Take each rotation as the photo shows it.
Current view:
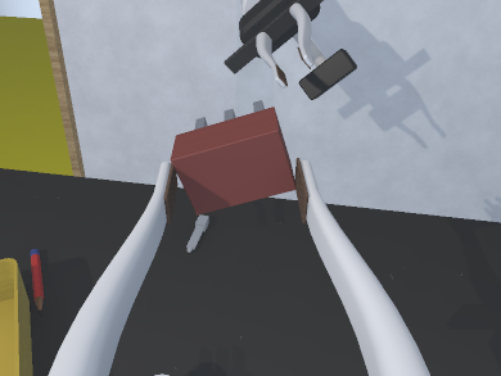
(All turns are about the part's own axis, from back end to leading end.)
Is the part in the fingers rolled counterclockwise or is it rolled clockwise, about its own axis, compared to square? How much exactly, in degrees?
counterclockwise, 17 deg
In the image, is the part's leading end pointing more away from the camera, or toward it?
away
